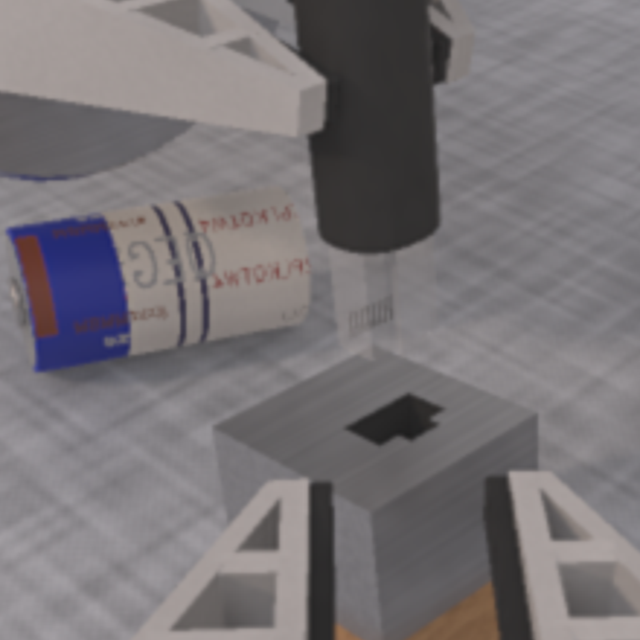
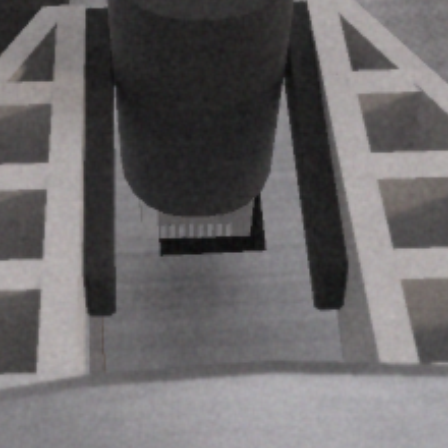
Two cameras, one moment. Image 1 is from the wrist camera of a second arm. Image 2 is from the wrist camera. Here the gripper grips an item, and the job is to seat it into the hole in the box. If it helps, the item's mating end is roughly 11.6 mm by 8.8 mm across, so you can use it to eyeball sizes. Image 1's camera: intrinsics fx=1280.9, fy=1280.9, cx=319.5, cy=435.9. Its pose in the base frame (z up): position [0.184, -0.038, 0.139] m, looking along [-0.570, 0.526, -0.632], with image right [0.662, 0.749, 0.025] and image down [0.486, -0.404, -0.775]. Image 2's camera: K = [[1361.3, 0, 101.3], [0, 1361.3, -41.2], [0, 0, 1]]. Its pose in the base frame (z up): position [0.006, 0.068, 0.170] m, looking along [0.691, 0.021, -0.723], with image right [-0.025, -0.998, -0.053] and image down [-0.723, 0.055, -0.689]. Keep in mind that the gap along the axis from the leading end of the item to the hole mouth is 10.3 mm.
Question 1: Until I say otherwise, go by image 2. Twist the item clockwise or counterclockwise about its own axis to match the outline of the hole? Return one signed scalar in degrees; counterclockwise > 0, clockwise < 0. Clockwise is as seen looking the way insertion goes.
1
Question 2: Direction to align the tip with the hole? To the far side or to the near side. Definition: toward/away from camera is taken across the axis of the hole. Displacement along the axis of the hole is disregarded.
far side
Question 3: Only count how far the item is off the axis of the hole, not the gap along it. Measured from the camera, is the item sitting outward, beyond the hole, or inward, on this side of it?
Inward
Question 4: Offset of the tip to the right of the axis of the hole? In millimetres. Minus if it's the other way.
-2
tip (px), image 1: (389,338)
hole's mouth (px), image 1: (394,418)
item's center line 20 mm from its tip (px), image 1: (377,193)
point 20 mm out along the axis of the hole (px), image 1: (383,280)
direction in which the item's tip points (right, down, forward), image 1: [0.10, 0.85, 0.51]
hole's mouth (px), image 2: (210,223)
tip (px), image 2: (194,209)
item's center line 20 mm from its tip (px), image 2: (196,130)
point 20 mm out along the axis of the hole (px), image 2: (214,151)
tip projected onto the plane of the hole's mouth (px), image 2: (193,243)
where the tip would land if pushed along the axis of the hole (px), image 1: (394,406)
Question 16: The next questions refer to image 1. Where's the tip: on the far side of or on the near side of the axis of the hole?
far side
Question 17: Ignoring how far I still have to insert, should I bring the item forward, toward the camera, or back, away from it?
I should bring it forward.
